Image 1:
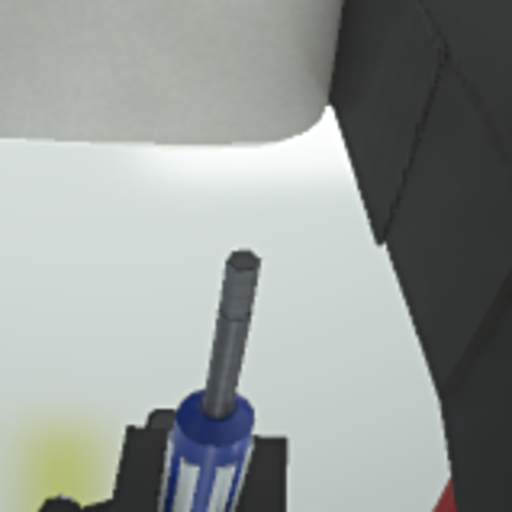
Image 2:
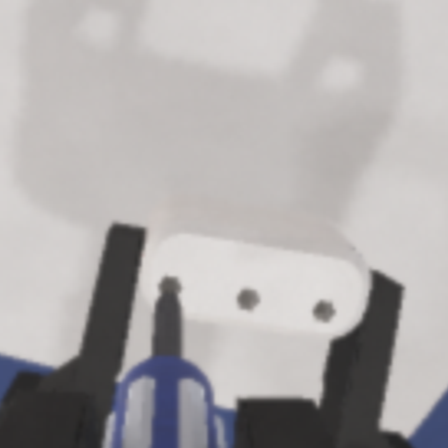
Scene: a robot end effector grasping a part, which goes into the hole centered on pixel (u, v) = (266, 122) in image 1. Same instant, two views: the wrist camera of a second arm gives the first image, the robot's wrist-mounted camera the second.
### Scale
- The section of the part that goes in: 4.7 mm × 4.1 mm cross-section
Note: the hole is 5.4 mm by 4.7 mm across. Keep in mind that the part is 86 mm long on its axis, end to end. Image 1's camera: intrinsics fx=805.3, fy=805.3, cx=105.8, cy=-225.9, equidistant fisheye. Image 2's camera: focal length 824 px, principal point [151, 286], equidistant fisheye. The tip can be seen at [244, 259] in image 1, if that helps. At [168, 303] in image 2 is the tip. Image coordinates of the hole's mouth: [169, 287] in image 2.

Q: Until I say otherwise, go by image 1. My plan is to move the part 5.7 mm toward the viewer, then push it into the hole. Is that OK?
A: Yes. It's already straight, so go ahead.
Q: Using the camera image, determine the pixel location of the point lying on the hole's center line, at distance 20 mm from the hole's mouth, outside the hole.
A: [247, 253]
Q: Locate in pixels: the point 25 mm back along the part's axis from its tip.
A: [224, 371]
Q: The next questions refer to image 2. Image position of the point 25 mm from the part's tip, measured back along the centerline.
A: [166, 360]
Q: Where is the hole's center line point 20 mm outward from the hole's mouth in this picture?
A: [169, 321]
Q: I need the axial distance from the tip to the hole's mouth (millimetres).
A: 26.5
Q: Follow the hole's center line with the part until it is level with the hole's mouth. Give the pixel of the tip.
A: [169, 260]
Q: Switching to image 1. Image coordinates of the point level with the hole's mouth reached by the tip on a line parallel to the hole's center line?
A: [267, 95]
